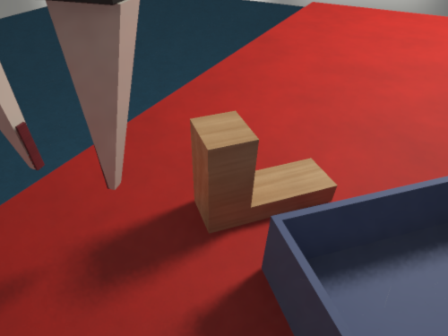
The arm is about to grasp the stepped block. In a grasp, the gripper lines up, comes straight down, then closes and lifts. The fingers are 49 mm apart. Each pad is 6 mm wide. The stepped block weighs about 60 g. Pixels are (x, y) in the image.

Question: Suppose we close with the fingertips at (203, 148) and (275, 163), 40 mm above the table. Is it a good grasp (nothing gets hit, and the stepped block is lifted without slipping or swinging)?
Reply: No
